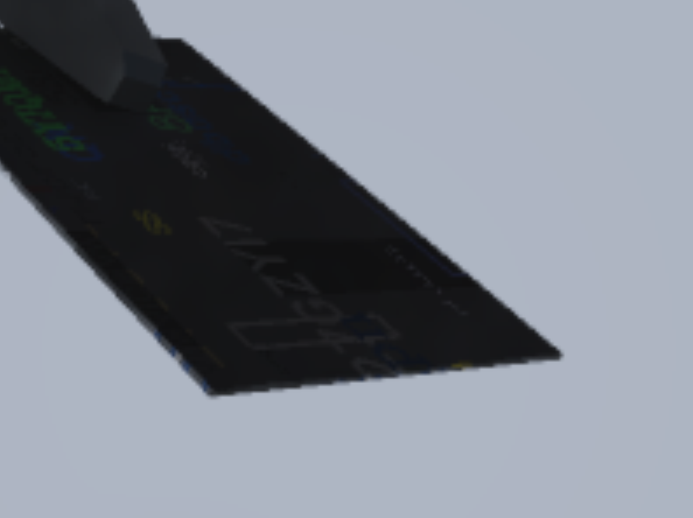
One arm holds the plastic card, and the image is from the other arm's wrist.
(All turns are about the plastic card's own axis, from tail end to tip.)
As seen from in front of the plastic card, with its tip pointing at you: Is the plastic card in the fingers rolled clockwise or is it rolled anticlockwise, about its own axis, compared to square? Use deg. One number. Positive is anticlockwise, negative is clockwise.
15
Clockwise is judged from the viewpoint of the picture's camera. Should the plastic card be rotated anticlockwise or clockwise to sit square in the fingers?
clockwise
